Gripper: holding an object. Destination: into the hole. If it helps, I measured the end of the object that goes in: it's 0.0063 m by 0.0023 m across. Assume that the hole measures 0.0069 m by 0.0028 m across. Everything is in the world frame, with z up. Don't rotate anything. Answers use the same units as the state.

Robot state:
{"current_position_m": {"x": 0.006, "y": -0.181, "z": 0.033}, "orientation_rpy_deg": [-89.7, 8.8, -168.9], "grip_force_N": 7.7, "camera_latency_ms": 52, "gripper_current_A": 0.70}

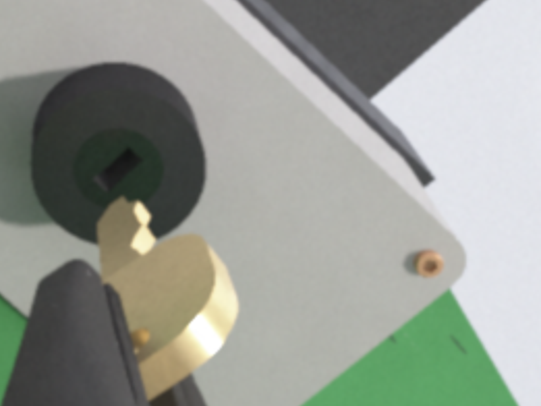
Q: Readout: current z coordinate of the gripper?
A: 0.033

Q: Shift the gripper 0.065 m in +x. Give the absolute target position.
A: {"x": 0.071, "y": -0.181, "z": 0.033}
